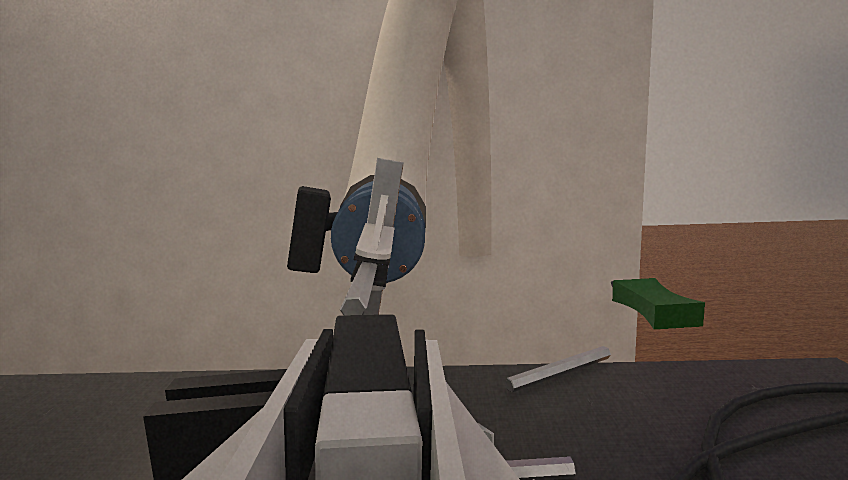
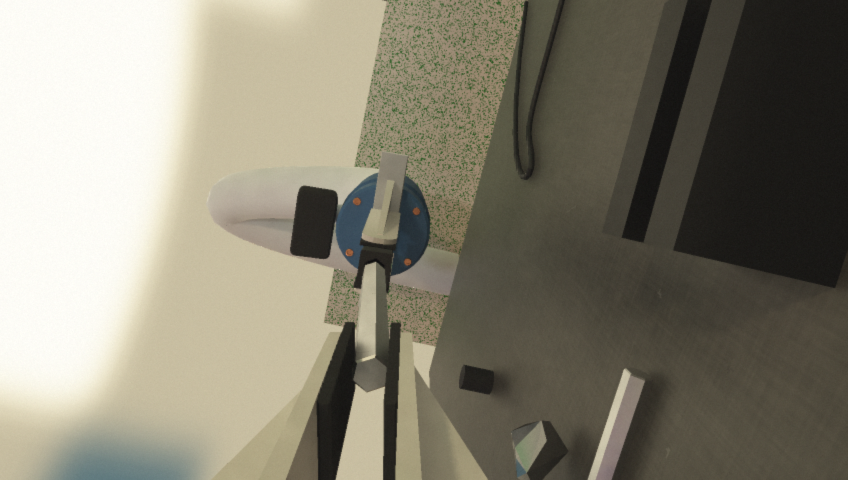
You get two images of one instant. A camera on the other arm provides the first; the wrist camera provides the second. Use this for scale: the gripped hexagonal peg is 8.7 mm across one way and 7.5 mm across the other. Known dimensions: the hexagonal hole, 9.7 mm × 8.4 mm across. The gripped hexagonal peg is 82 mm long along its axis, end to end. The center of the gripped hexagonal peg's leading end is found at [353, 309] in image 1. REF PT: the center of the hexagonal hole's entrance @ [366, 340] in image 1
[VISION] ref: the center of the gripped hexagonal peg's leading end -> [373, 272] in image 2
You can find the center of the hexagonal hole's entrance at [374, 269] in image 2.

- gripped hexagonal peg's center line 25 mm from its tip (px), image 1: [359, 291]
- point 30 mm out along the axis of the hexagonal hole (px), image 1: [365, 306]
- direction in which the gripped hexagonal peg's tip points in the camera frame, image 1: [0.06, 0.11, -0.99]
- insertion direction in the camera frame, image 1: [0.13, 0.17, -0.98]
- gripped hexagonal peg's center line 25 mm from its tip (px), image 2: [373, 292]
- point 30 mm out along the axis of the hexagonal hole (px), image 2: [370, 283]
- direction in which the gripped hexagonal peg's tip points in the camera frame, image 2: [-0.10, -0.19, 0.98]
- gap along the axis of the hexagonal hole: 28.6 mm
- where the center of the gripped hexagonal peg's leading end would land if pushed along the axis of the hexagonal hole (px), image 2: [376, 260]
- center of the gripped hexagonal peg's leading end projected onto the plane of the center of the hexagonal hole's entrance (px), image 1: [351, 343]
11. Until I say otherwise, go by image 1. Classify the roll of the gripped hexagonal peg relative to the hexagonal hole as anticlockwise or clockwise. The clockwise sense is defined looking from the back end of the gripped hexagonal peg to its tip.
clockwise
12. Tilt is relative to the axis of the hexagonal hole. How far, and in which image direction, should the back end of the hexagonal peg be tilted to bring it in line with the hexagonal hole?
4° to the left
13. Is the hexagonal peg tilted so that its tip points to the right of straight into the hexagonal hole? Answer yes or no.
no
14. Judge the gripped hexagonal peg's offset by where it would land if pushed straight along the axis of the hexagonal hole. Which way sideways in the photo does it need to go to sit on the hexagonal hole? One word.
right
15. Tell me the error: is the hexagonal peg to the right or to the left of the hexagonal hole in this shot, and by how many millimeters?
To the left, 3.9 millimeters
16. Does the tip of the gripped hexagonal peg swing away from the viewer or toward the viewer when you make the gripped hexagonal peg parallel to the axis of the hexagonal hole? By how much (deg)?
3° away
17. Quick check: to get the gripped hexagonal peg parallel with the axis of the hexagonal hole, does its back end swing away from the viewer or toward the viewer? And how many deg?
3° toward
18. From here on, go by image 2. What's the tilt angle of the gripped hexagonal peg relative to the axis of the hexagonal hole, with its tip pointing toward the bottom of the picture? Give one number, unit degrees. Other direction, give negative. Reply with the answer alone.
-5
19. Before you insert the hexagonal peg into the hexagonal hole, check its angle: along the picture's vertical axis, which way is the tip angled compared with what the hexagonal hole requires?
Up
